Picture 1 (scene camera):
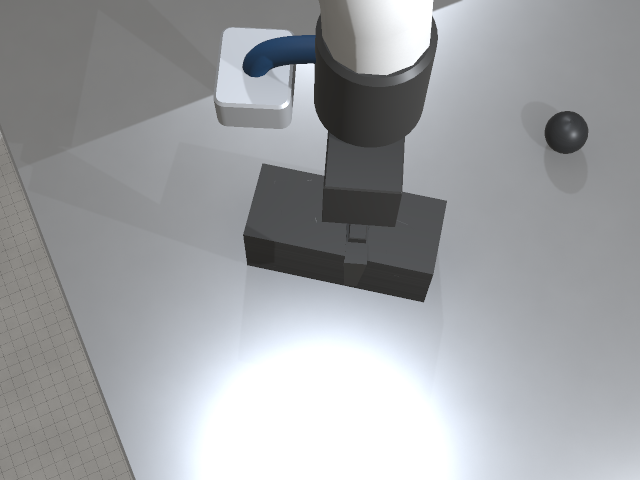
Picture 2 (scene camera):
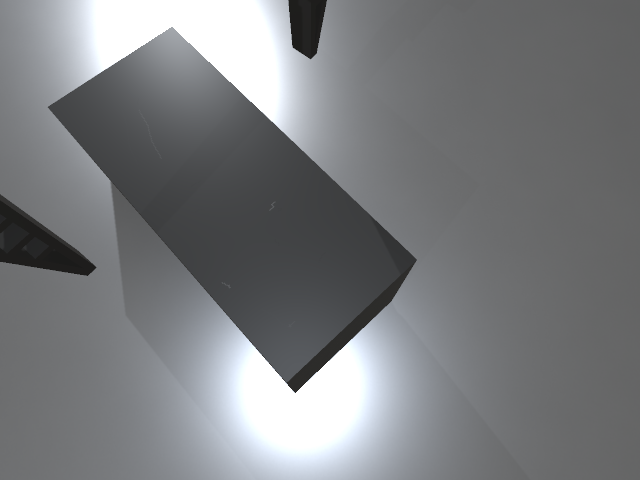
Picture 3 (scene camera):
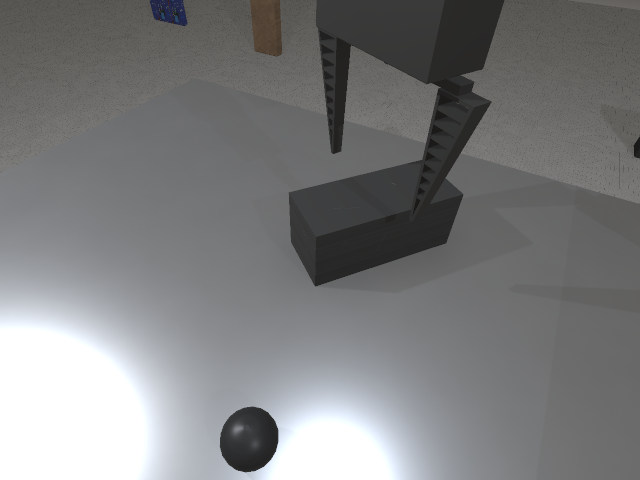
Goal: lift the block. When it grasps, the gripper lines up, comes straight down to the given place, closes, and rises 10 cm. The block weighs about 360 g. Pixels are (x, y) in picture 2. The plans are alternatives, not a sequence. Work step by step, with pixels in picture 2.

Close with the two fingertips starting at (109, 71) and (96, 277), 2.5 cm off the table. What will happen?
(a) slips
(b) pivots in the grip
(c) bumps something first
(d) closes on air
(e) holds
Way in: clear.
The fingers overlap it by 3.1 cm from their tips.
They meet a corner or a slope.
That's too steep for friction to hold.
Answer: a

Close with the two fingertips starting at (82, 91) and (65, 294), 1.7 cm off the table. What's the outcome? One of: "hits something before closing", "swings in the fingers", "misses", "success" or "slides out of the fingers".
Way in: clear.
Between the pads: nothing. They close 0.3 cm to the side of it.
Answer: misses

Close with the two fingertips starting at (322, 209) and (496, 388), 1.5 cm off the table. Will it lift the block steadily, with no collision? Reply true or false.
Way in: a finger hits the block at (314, 167).
Answer: false

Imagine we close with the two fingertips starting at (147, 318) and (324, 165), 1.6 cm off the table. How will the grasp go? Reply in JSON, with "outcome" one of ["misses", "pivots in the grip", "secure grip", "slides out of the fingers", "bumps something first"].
Way in: clear.
The fingers overlap it by 4.0 cm from their tips.
Width at the pads: 5.5 cm
Once gripped, the pads press on it head-on.
Weight: about 360 g
Center of mass: (234, 212), 0.5 cm horizontally from the middle of where it's gripped
The pads can hold that.
Answer: {"outcome": "secure grip"}

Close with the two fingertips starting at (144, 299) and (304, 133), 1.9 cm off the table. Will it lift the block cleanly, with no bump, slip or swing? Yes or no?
Way in: clear.
The fingers overlap it by 3.7 cm from their tips.
Width at the pads: 5.6 cm
Once gripped, the pads press on it about 10° from head-on.
Weight: about 360 g
Center of mass: (234, 212), 0.6 cm horizontally from the middle of where it's gripped
The pads can hold that.
Answer: Yes

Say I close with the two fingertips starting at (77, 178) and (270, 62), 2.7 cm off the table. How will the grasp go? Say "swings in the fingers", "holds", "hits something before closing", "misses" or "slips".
Way in: clear.
The fingers overlap it by 2.9 cm from their tips.
Width at the pads: 5.5 cm
Once gripped, the pads press on it head-on.
Weight: about 360 g
Center of mass: (234, 212), 5.3 cm horizontally from the middle of where it's gripped
The pads can hold that.
Answer: holds

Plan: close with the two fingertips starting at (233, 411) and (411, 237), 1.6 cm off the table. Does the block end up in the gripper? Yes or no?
Way in: clear.
The fingers overlap it by 4.0 cm from their tips.
Width at the pads: 5.5 cm
Once gripped, the pads press on it head-on.
Weight: about 360 g
Center of mass: (234, 212), 5.4 cm horizontally from the middle of where it's gripped
The pads can hold that.
Answer: Yes
